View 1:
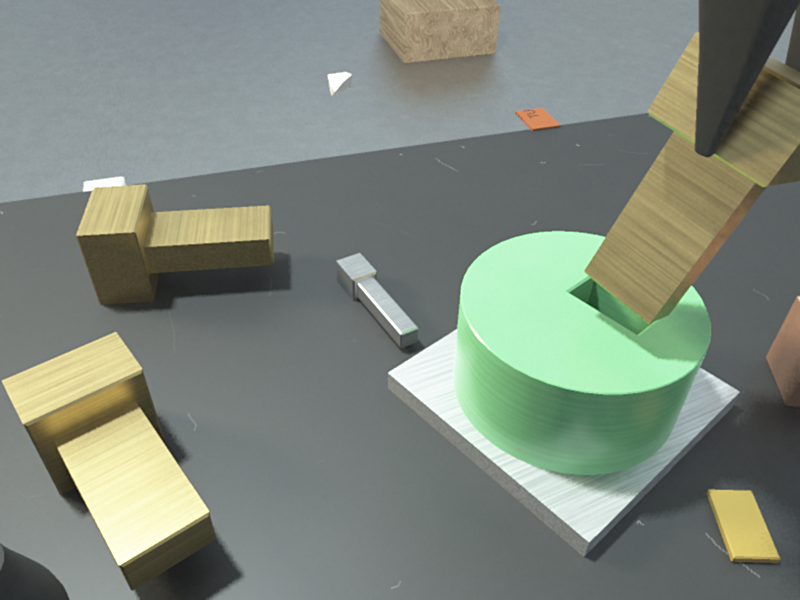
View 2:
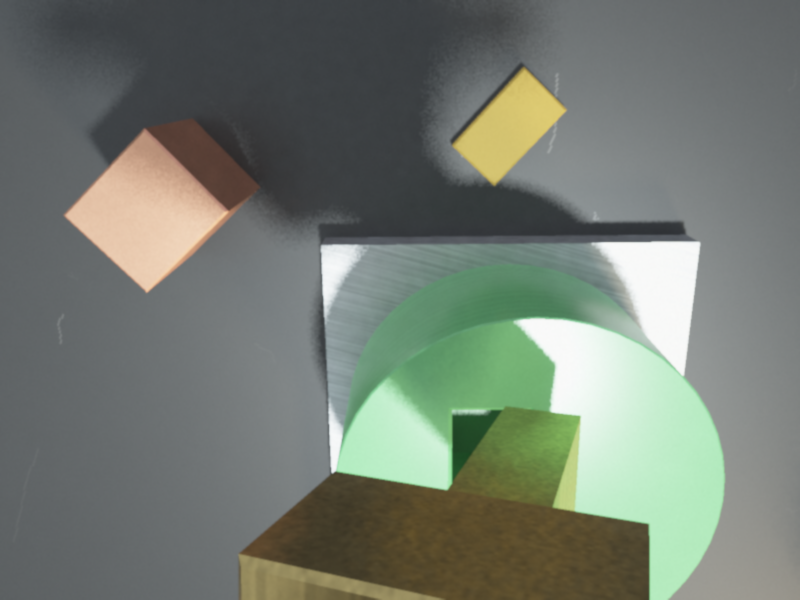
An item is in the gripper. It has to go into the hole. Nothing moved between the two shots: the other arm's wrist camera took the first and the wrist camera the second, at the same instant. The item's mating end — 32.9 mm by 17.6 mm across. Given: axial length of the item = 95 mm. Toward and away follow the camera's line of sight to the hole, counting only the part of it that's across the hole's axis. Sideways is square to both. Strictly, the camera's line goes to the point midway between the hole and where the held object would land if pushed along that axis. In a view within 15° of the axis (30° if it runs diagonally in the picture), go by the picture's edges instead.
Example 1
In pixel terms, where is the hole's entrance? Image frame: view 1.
[615, 301]

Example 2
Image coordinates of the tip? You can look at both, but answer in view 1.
[624, 294]

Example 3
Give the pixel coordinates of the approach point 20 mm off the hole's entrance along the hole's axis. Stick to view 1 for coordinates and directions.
[626, 264]

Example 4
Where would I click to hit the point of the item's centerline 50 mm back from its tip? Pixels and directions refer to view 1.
[700, 187]

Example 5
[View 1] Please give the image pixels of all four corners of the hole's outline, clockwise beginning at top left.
[568, 291], [595, 272], [664, 312], [637, 333]

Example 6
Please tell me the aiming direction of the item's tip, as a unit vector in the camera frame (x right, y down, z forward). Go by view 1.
[-0.37, 0.76, 0.54]

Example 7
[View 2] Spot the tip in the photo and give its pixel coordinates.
[539, 476]

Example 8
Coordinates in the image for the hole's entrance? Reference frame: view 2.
[488, 471]

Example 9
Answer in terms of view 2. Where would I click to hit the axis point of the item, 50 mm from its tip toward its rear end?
[496, 583]

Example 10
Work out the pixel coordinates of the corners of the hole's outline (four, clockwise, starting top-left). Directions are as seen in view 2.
[452, 411], [529, 411], [523, 528], [450, 528]

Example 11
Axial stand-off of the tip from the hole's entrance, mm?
14.4 mm

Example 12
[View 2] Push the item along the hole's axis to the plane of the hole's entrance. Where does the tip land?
[529, 445]

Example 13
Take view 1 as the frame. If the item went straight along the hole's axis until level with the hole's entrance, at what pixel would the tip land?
[616, 321]

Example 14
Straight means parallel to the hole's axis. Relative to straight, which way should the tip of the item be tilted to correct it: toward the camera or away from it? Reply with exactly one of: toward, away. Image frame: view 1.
away

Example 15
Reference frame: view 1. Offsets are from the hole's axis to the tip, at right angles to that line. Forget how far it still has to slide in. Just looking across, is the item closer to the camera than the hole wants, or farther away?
closer

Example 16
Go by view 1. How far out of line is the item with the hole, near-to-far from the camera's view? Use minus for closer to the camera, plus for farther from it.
-12.5 mm

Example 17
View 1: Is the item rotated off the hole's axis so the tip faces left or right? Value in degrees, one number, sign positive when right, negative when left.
-16.4
